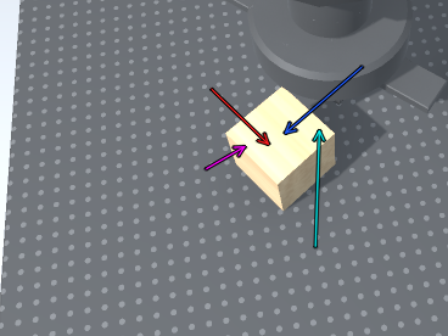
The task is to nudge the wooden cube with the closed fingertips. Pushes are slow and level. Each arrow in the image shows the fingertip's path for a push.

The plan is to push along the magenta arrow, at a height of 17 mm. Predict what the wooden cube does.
It slides, and turns clockwise by about 10° (seen from above).
